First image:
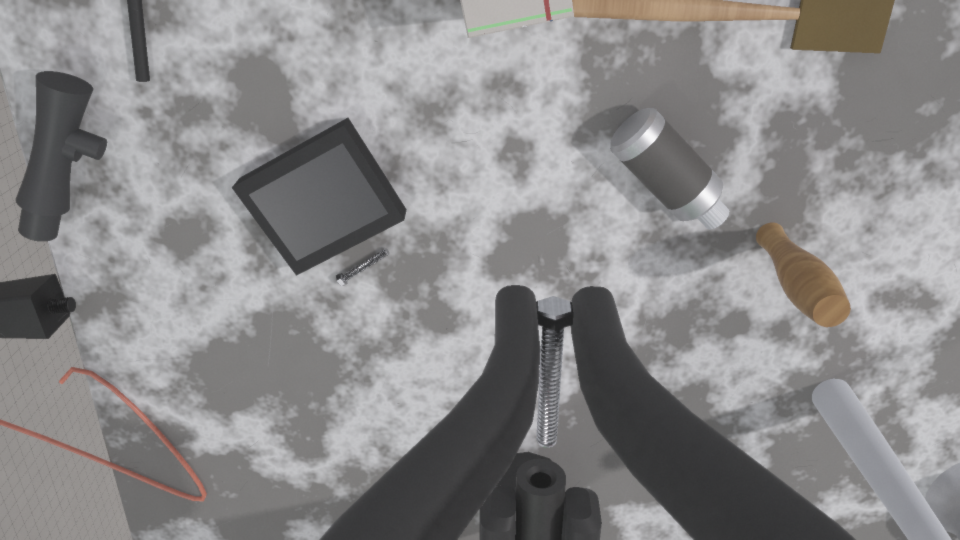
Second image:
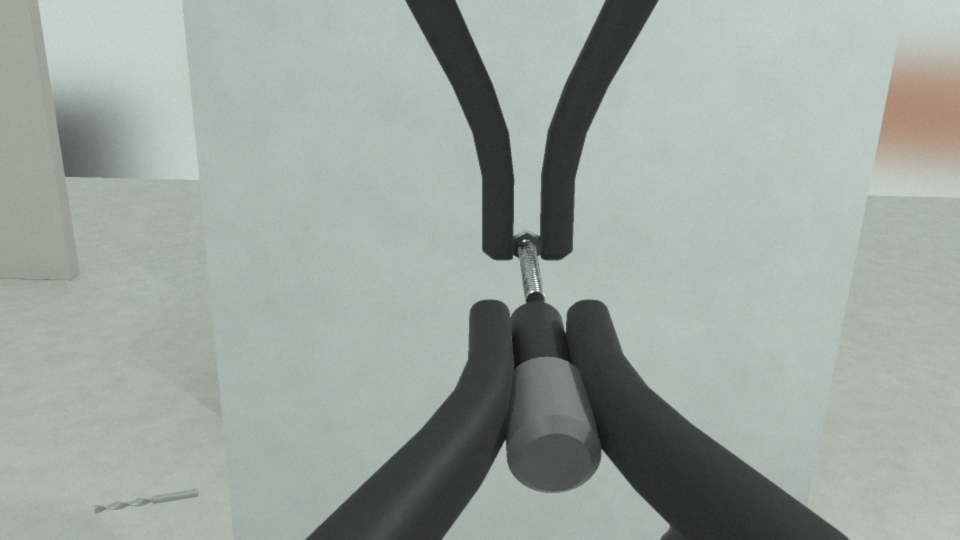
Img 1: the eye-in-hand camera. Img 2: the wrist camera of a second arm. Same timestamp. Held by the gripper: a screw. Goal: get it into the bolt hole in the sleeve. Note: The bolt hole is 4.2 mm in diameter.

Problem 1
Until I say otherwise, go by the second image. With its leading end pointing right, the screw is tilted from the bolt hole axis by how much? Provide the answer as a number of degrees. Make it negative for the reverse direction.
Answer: 0.2
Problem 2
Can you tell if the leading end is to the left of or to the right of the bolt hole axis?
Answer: Right
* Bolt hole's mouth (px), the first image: (541, 476)
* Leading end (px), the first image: (546, 440)
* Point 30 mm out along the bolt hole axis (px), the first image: (548, 354)
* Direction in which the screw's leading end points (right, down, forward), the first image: [0.00, 0.86, 0.51]
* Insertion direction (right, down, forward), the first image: [0.00, 0.86, 0.52]
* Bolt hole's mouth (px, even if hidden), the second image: (535, 325)
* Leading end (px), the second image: (535, 300)
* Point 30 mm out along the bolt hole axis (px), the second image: (526, 261)
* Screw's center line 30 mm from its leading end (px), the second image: (526, 244)
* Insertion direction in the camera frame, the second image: [0.00, 0.40, -0.92]
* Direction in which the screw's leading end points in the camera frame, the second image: [0.00, 0.39, -0.92]
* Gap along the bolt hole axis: 9.9 mm
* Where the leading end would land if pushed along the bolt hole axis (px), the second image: (538, 323)
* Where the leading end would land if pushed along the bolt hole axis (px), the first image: (544, 478)
